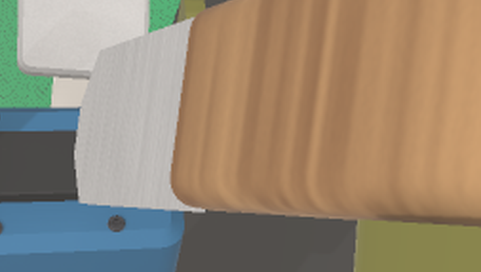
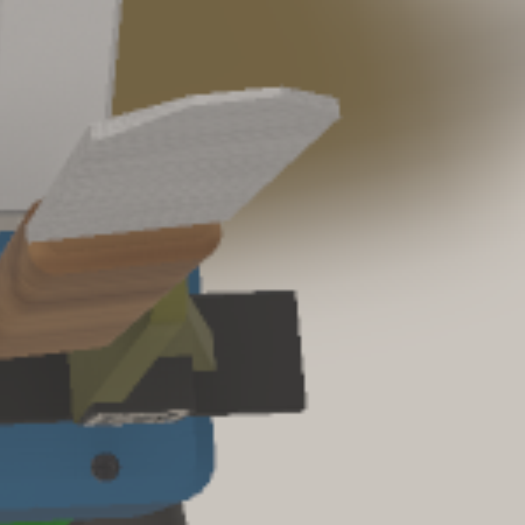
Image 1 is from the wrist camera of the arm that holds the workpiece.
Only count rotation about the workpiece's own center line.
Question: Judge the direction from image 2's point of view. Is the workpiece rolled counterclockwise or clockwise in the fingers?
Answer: Counterclockwise
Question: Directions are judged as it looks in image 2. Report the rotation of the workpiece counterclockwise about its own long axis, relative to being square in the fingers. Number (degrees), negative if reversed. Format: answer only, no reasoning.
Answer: +4
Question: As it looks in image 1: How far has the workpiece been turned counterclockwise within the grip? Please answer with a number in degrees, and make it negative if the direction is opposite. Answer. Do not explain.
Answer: -4
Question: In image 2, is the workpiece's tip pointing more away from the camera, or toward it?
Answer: Toward
